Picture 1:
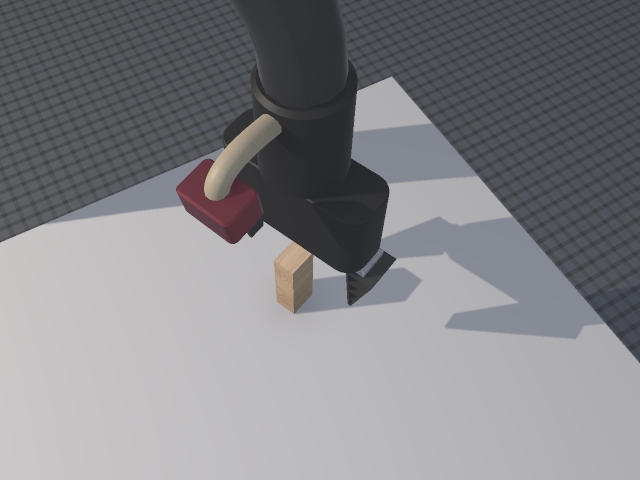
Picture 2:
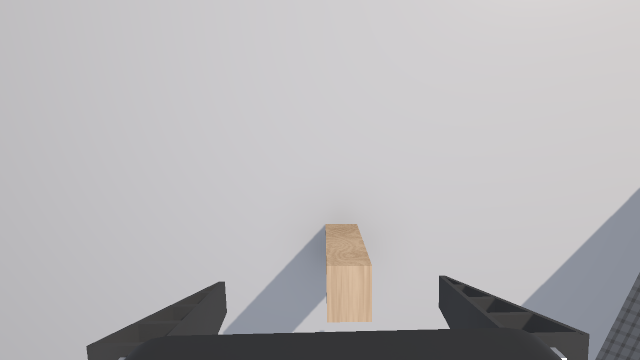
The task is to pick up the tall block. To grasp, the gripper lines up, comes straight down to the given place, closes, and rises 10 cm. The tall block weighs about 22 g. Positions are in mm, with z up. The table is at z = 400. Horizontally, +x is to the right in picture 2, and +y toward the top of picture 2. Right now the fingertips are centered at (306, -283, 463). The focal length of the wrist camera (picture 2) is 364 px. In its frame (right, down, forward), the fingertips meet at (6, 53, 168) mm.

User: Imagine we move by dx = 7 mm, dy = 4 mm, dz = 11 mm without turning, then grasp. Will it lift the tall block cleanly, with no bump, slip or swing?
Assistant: No

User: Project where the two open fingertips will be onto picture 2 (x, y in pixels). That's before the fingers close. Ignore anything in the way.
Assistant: (235, 299) and (464, 293)

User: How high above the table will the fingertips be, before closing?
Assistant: 74 mm

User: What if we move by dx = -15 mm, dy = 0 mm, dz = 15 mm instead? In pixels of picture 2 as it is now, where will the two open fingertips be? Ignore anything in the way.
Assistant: (181, 312) and (414, 306)

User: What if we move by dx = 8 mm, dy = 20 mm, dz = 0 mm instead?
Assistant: (242, 256) and (458, 250)

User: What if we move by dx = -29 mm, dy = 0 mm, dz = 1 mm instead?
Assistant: (163, 298) and (376, 292)

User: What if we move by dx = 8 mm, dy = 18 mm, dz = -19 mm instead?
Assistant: (250, 247) and (444, 241)

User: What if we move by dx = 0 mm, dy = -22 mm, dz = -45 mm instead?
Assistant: (247, 298) and (413, 293)

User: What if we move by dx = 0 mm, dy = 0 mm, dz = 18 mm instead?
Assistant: (214, 316) and (452, 310)

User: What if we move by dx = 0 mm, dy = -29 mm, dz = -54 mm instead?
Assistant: (250, 302) and (409, 298)
